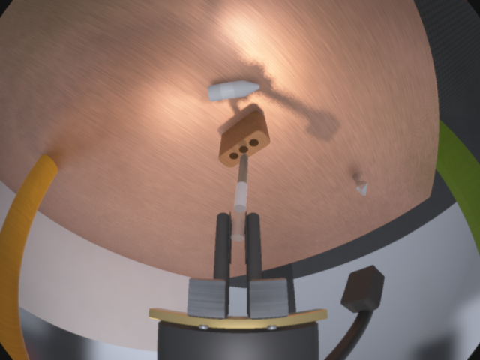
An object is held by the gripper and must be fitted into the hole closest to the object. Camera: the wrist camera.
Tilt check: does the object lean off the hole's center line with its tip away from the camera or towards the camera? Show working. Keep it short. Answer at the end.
If it were straight, the object would be seen about 40° from end-on
It's seen about 32° from end-on
Its back end leans 40 - 32 = 8° towards the camera, so its tip points away from the camera
Final answer: away
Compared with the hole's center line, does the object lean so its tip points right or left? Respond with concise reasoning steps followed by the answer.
Tip at [244, 153]
50 mm back along its center line: [241, 188]
If it were straight, that would be at [245, 194]
The difference has a component of 3.9 px left
At about 1.28 px/mm, that's 3.9 / 1.28 = 3.0 mm
Its back end leans asin(3.0 / 50) = 3° that way, so its tip points right
Final answer: right
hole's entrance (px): [243, 149]
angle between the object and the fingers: 12°
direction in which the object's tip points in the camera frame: [0.07, -0.65, 0.76]
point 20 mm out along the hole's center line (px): [243, 162]
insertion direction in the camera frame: [0.00, -0.74, 0.67]
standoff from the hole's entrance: 8.1 mm
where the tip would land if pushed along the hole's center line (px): [244, 148]
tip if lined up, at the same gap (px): [243, 154]
